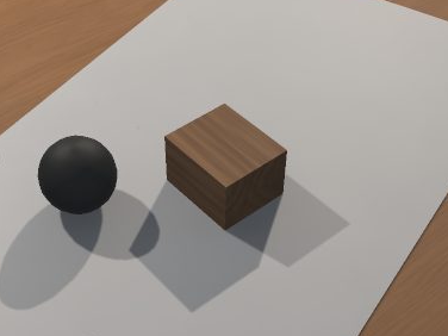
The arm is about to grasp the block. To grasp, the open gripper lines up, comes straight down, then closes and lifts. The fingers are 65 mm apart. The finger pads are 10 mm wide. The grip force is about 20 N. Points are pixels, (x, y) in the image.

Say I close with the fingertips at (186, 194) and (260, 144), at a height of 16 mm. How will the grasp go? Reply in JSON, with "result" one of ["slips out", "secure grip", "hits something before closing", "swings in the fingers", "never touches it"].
{"result": "secure grip"}
